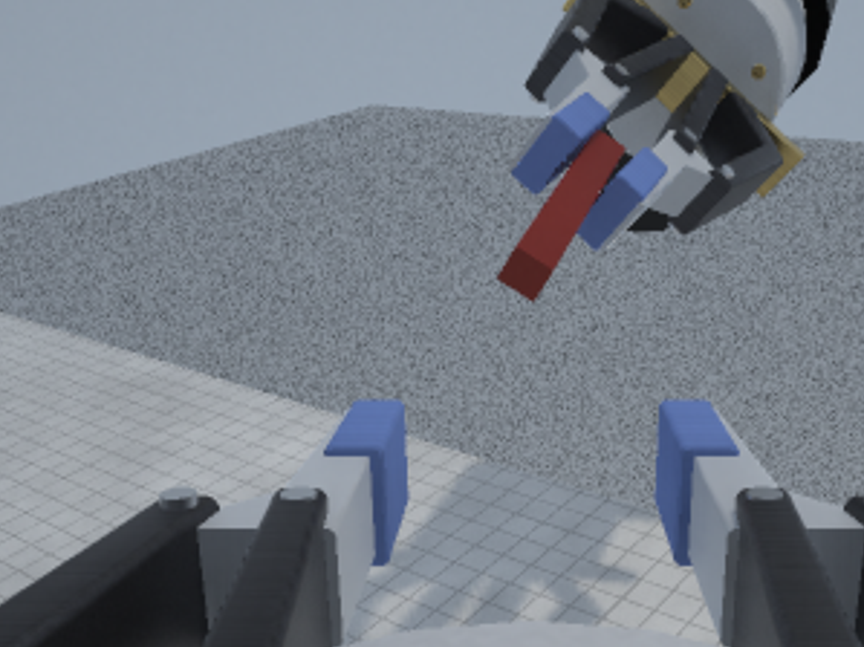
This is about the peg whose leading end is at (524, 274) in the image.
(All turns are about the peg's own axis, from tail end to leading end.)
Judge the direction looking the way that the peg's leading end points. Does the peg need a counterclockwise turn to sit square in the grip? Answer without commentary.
yes
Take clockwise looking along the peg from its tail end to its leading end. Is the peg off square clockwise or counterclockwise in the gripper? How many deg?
clockwise, 7°
